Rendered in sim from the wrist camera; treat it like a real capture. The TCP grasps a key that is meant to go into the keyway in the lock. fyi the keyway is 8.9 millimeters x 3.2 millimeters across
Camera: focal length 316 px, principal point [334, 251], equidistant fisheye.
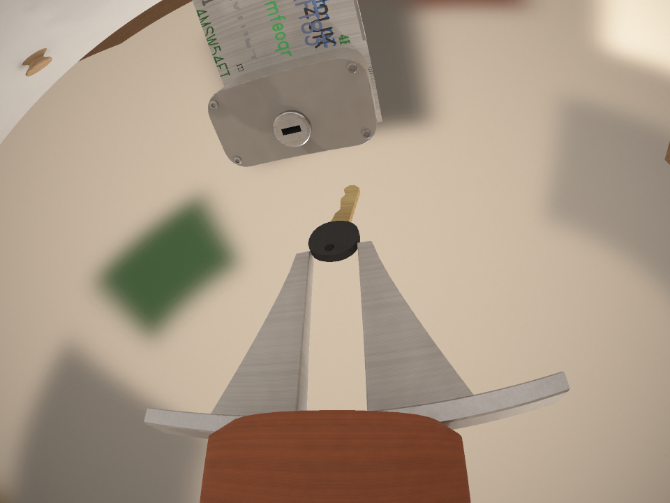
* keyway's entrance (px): [291, 130]
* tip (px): [352, 187]
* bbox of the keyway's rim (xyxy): [281, 125, 301, 135]
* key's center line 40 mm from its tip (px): [333, 243]
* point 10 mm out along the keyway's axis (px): [286, 139]
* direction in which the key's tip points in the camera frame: [0.23, -0.70, 0.67]
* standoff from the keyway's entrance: 2.1 mm
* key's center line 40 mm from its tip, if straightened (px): [348, 243]
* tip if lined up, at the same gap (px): [290, 132]
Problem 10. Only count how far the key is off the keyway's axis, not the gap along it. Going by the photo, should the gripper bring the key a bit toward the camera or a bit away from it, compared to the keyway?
A bit toward the camera, 21.3 mm.
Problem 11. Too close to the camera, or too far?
Too far.
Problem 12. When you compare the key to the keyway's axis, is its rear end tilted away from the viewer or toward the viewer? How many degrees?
away, 3.9 deg
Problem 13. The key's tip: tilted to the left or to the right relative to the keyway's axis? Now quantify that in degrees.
right, 8.2 deg
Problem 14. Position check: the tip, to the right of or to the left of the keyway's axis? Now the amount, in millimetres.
right, 34.1 mm
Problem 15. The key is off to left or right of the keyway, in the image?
Right
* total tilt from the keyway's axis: 9.1 deg
